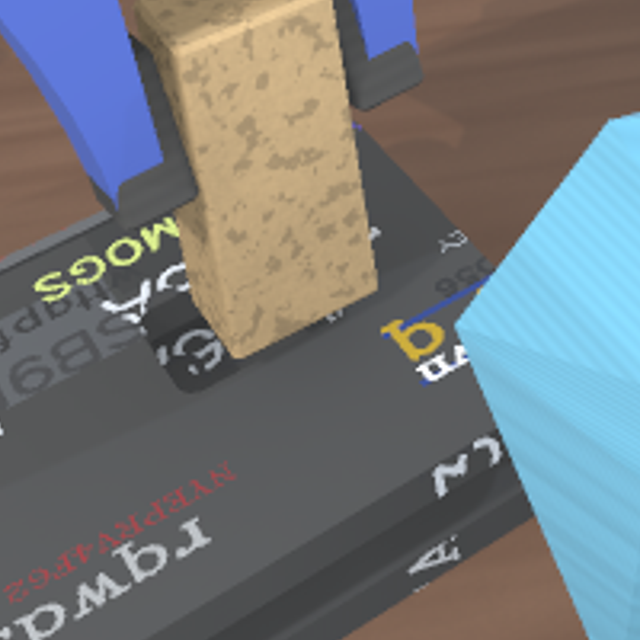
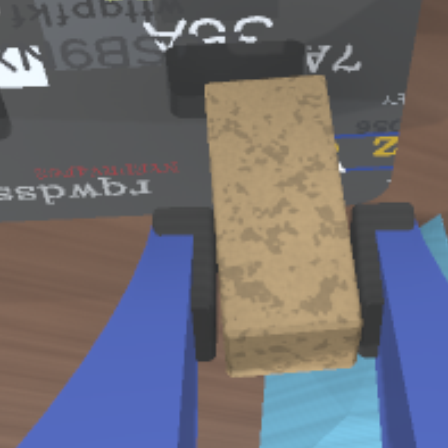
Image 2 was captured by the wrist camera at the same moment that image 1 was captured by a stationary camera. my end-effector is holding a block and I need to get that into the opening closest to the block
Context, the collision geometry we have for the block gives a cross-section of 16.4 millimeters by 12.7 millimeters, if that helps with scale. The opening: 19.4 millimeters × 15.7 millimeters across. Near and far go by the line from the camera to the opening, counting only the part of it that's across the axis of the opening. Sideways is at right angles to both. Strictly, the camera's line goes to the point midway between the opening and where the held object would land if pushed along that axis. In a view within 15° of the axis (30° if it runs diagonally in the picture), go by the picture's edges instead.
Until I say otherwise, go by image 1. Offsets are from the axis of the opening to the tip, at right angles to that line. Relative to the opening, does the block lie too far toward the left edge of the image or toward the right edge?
It lies too far toward the right edge.

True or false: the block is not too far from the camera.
True

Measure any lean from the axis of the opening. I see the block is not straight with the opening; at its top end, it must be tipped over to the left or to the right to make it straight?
It must be tipped to the left.
